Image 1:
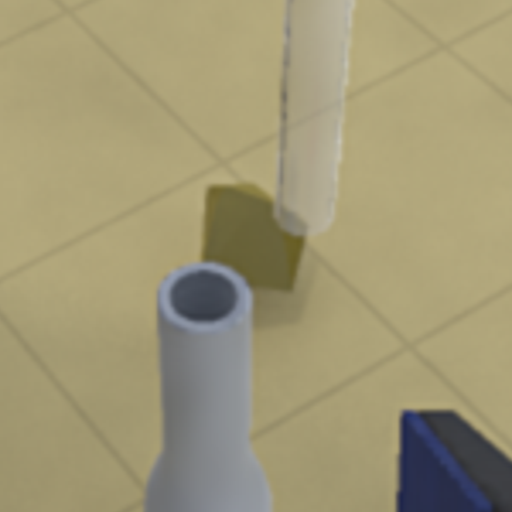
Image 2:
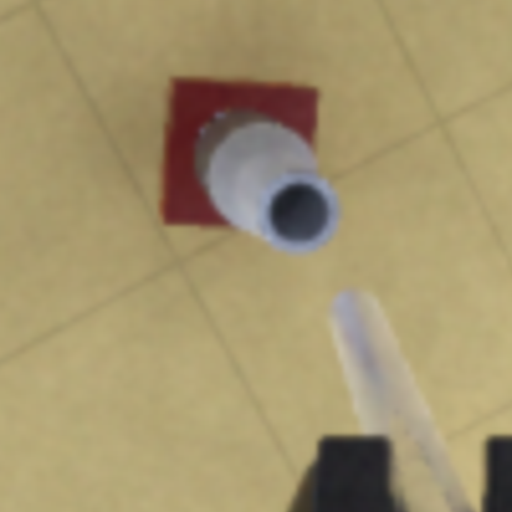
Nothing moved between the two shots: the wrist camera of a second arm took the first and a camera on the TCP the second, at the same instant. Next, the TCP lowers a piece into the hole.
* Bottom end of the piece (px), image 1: (304, 212)
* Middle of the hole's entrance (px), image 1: (203, 296)
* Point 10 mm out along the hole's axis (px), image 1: (202, 243)
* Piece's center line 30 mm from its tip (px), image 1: (315, 51)
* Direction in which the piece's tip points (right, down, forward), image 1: [0.09, 0.64, 0.76]
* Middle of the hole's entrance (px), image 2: (299, 212)
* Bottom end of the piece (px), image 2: (354, 314)
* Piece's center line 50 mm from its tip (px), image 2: (385, 396)
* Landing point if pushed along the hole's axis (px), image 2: (348, 308)
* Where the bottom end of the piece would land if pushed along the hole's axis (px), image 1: (303, 242)

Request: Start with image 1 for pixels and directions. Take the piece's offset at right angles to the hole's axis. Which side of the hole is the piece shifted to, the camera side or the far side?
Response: The far side, 9.3 mm.

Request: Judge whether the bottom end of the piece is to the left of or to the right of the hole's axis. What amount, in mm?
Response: Right, 12.3 mm

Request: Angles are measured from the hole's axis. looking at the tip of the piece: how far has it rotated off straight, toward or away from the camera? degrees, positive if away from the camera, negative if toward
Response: +5°

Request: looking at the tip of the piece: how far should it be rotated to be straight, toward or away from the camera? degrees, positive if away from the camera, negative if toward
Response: -5°

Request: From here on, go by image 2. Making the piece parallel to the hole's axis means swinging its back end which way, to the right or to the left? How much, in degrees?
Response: Right, 5°

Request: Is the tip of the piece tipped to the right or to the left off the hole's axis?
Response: Right
